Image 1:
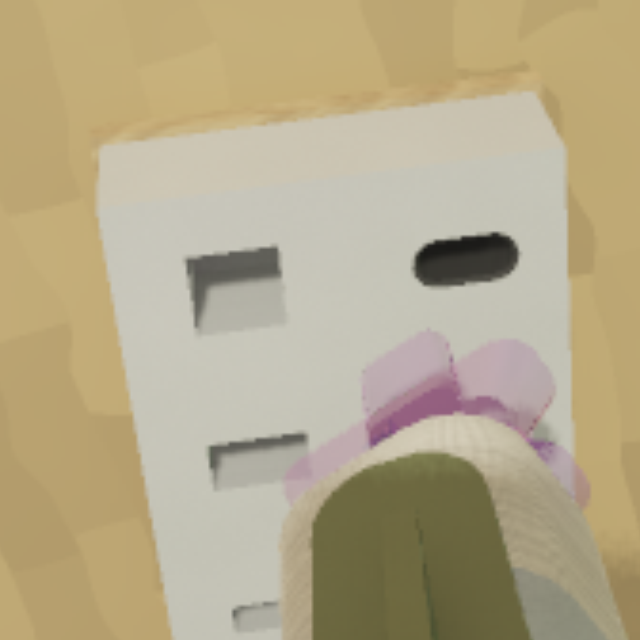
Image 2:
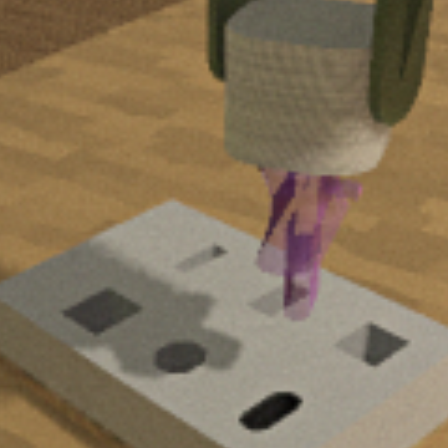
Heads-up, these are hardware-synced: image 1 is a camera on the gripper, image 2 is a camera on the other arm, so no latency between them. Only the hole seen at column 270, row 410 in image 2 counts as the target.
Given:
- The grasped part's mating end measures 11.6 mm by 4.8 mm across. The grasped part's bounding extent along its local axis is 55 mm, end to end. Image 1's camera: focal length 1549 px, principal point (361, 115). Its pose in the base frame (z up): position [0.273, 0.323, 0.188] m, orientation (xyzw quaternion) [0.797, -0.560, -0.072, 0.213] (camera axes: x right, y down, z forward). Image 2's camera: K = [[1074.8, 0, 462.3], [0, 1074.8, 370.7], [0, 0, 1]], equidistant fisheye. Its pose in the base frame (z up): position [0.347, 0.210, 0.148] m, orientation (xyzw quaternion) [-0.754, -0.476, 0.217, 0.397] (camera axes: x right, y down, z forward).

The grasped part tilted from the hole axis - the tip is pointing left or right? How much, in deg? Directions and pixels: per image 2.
4° left

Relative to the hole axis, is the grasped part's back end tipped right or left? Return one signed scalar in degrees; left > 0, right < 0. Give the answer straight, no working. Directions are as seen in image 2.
-4

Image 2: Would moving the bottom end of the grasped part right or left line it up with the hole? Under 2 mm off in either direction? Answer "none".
Left

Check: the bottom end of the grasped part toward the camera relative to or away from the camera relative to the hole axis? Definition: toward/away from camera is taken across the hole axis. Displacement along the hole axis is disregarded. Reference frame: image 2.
Away

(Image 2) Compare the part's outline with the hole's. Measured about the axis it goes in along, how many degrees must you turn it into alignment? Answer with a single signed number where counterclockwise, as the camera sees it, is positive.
-30 degrees

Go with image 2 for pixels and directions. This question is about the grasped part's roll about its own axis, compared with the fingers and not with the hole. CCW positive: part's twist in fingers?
+17°

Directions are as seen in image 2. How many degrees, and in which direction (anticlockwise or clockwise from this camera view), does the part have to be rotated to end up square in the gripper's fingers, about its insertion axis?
17°, clockwise
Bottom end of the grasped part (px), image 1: (404, 361)
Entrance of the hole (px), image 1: (466, 260)
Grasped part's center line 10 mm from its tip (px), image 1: (413, 410)
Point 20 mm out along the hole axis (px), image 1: (497, 348)
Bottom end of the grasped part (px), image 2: (300, 305)
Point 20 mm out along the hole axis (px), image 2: (265, 322)
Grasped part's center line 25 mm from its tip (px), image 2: (306, 184)
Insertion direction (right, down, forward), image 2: [-0.05, 0.81, 0.59]
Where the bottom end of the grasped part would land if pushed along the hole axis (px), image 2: (304, 381)
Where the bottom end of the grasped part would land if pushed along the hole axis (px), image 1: (383, 282)

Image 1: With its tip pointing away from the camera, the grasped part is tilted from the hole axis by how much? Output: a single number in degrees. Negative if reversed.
3
